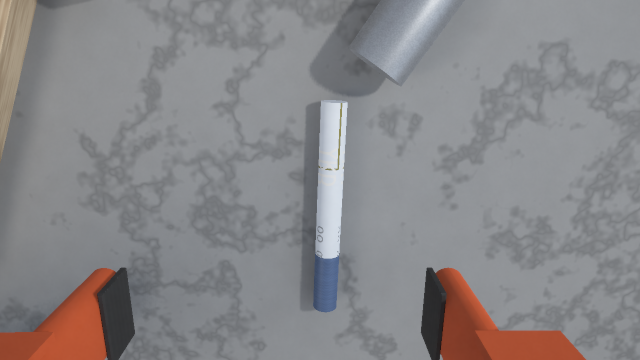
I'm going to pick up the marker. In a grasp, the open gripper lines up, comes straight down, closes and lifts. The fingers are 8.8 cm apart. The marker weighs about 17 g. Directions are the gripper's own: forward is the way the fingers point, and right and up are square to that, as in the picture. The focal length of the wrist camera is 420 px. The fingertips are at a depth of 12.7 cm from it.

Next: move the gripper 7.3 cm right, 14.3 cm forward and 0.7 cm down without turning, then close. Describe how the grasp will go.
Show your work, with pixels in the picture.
Open fingertips: (342, 183) and (480, 184)
Their height above the table: 0.9 cm
Way in: a finger hits the marker at (331, 174).
Answer: A finger hits the marker on the way in.

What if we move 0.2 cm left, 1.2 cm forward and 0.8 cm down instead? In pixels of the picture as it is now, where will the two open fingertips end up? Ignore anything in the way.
(143, 301) and (407, 300)
